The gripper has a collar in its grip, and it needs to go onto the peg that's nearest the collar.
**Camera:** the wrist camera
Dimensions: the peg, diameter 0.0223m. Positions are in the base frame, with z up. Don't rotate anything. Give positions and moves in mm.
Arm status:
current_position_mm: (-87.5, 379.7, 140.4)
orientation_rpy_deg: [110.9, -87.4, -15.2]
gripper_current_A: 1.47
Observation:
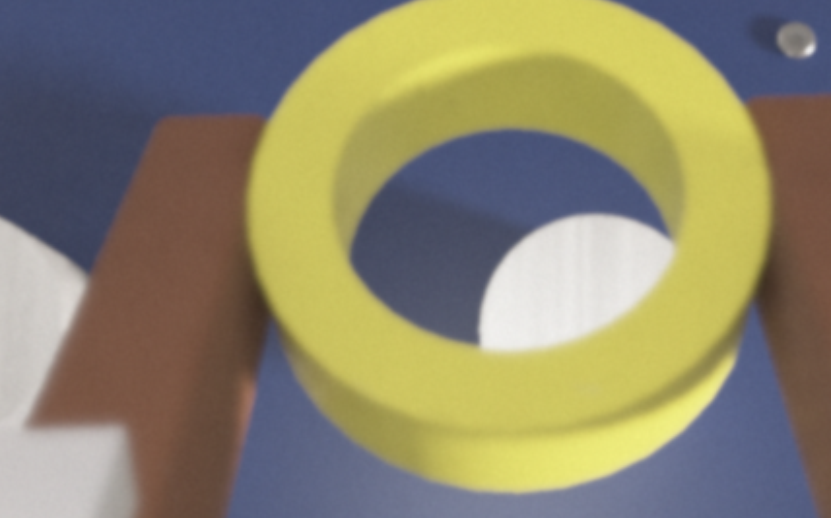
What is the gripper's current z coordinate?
140.4
